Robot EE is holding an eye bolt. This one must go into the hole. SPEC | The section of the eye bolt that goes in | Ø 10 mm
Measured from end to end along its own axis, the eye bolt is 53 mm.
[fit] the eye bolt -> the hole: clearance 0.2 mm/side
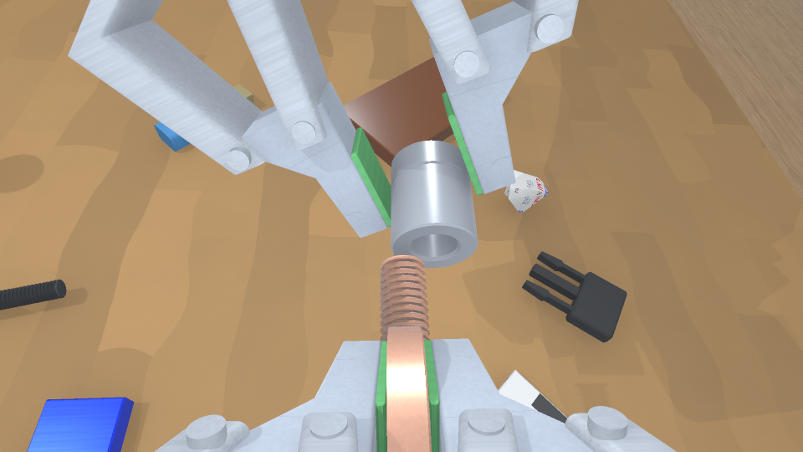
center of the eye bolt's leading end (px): (402, 264)
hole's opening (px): (434, 248)
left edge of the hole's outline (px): (411, 249)
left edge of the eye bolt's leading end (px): (380, 266)
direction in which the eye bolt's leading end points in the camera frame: [-0.04, -0.84, 0.55]
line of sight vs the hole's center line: 59.8°
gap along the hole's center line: 3 mm
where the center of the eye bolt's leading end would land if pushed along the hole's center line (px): (402, 252)

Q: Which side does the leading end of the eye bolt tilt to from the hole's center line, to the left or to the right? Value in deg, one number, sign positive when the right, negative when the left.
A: -1.0

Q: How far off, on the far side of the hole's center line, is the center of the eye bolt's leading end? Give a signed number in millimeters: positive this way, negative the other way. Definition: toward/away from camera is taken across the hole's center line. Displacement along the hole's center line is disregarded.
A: 1

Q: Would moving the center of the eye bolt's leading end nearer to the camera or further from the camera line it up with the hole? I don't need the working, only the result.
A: nearer
